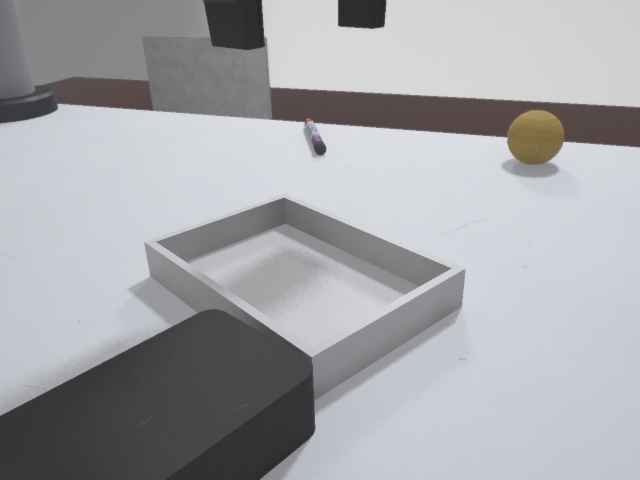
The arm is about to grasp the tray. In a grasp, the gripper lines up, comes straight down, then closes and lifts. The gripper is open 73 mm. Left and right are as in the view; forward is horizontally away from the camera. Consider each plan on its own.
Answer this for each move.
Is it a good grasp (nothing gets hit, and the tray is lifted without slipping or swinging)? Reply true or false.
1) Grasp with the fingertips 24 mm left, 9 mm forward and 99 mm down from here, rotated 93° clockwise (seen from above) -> false
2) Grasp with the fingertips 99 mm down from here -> true
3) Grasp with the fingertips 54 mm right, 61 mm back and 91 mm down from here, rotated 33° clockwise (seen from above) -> true
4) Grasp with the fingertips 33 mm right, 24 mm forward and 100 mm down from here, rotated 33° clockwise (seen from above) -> false
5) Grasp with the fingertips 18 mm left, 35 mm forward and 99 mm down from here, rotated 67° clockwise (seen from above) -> false
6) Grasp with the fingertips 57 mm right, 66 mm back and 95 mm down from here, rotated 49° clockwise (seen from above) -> true
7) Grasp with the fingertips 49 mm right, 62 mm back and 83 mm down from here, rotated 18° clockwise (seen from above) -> false
